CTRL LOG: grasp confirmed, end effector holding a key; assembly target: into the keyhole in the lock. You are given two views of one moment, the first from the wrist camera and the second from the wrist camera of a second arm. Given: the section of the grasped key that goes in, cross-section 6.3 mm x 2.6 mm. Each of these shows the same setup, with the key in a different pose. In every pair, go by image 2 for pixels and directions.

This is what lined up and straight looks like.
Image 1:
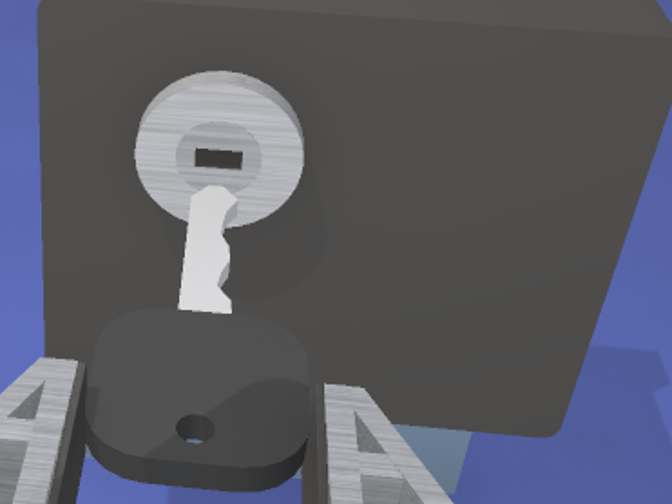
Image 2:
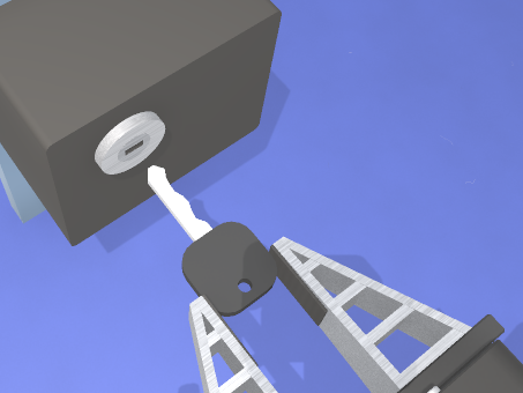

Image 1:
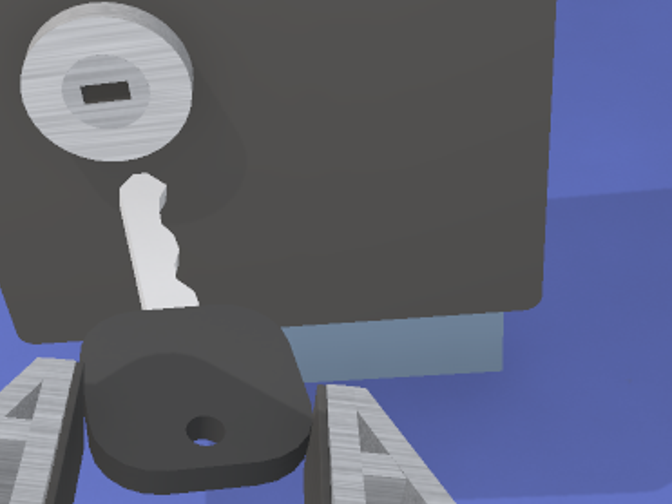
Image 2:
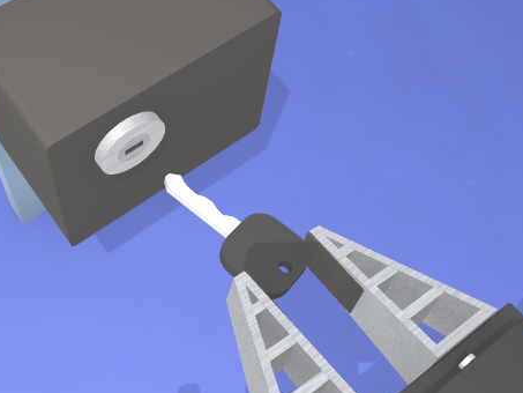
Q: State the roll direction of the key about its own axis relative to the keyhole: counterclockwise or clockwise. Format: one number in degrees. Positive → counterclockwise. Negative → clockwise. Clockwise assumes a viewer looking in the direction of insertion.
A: -11.9

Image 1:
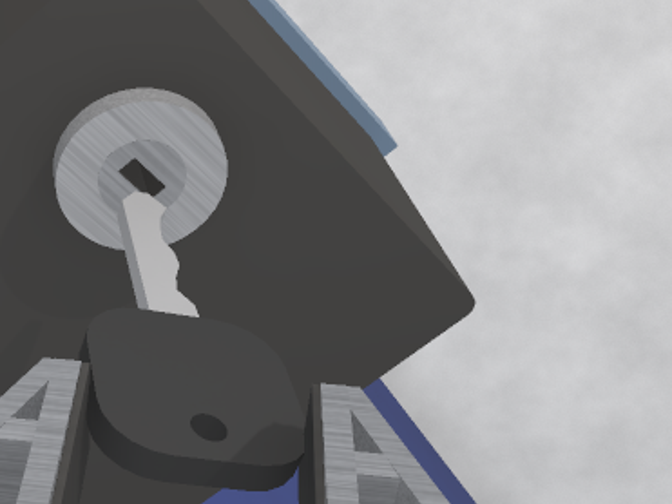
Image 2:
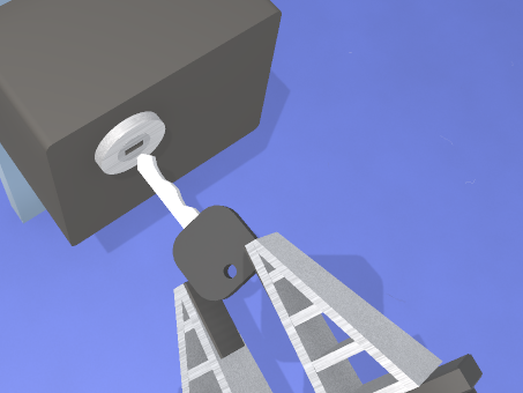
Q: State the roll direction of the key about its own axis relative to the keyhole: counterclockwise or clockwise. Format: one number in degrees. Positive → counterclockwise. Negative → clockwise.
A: 32.2

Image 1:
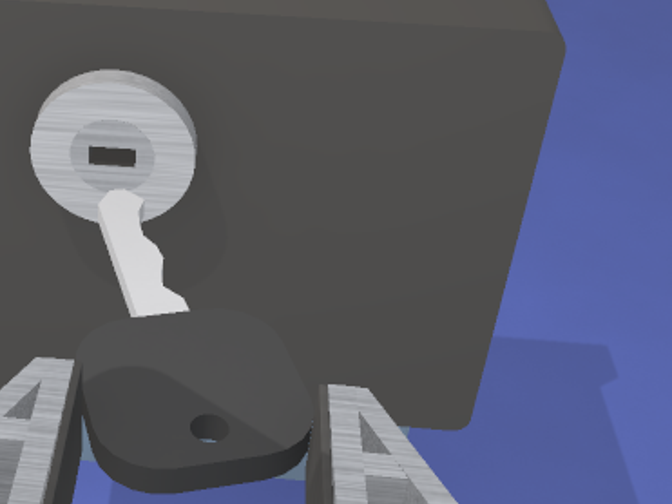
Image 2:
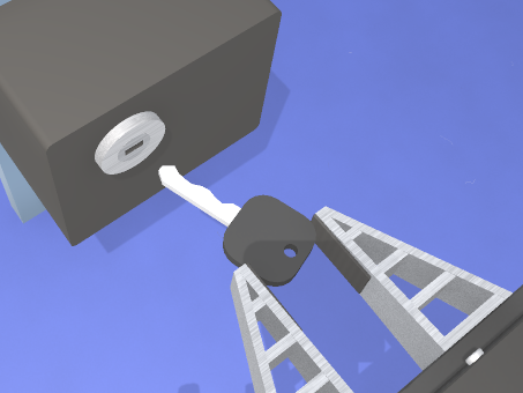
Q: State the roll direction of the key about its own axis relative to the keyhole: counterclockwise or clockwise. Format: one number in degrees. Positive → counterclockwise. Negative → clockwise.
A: -0.7

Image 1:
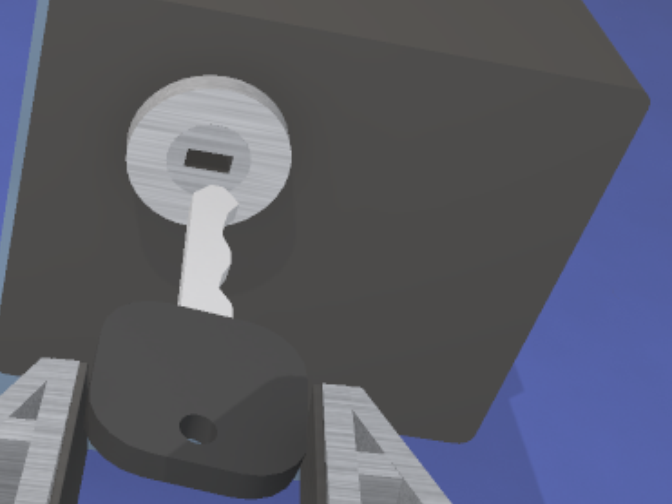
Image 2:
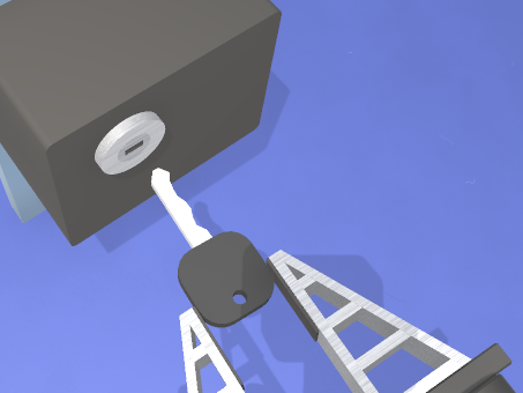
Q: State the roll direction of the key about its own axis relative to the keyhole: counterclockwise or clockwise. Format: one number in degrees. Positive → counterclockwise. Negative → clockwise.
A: -1.0
